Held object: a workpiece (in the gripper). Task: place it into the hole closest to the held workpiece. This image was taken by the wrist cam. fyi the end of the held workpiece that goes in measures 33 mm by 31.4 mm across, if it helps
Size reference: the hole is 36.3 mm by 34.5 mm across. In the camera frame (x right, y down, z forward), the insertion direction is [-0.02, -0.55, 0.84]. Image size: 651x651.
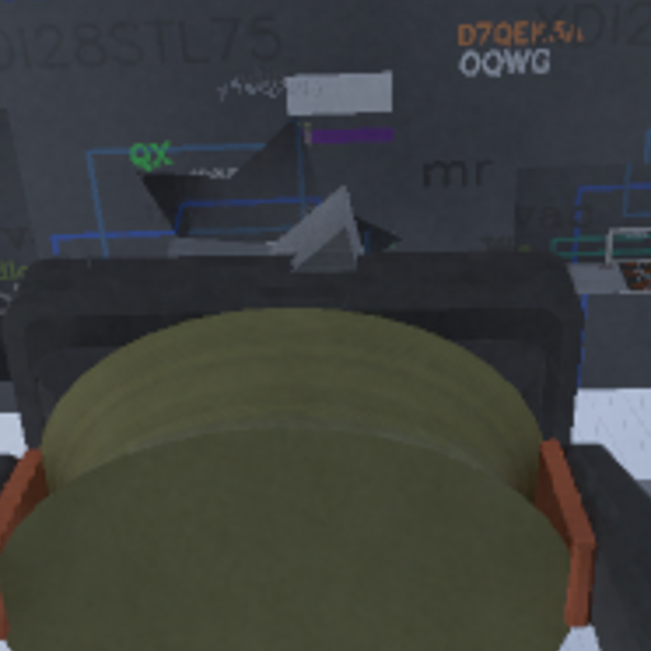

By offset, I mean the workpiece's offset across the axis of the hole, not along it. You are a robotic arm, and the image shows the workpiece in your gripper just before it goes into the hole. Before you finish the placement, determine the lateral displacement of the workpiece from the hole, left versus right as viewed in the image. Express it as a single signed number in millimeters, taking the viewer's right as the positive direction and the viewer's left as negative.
+5.6 mm
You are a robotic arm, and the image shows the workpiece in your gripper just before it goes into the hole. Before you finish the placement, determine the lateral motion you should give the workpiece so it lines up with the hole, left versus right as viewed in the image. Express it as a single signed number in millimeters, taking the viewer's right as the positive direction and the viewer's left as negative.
-5.6 mm
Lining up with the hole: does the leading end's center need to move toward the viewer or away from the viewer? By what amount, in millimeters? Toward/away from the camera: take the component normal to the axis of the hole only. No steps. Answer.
4.3 mm away
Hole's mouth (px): (262, 244)
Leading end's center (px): (301, 310)
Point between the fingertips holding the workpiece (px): (293, 481)
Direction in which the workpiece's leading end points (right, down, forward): [-0.02, -0.55, 0.84]
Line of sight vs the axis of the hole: 27°
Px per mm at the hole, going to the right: 7.4
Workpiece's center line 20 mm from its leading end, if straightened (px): (296, 409)
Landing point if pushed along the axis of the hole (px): (306, 219)
